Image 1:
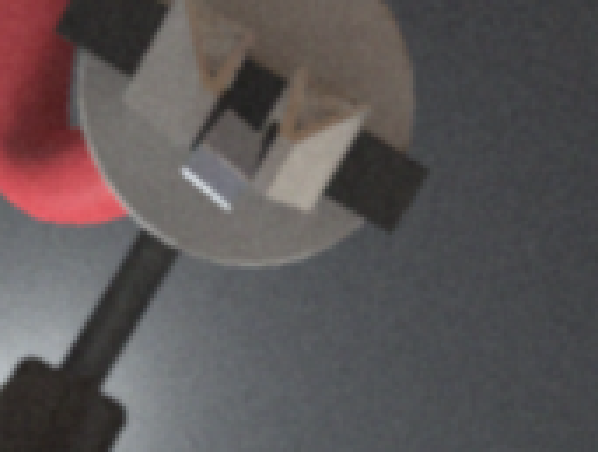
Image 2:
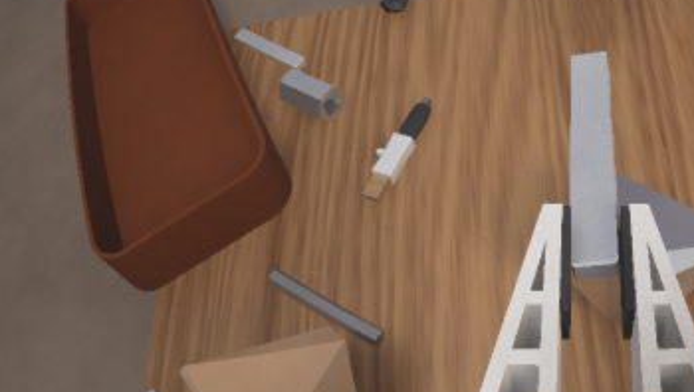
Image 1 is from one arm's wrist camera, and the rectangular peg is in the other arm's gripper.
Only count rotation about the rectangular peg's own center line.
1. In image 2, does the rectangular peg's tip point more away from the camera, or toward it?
away

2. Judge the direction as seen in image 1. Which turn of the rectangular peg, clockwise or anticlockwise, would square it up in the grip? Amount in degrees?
9° anticlockwise

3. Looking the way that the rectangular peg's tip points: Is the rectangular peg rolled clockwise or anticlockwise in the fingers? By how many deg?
9° anticlockwise
